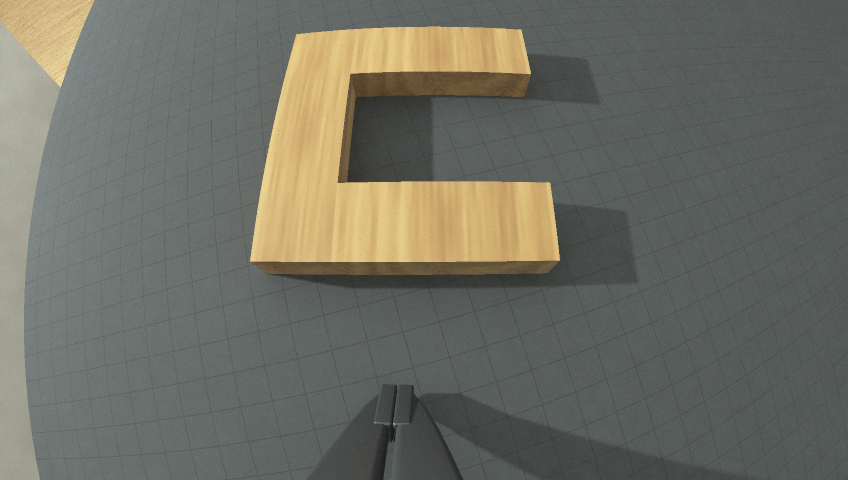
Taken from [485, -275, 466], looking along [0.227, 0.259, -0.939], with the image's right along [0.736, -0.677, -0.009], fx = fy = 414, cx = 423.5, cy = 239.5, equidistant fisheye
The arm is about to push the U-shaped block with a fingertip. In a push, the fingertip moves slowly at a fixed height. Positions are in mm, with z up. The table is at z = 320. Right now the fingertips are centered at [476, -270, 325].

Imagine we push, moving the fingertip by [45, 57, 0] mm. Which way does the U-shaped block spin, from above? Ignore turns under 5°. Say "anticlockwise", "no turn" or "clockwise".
no turn
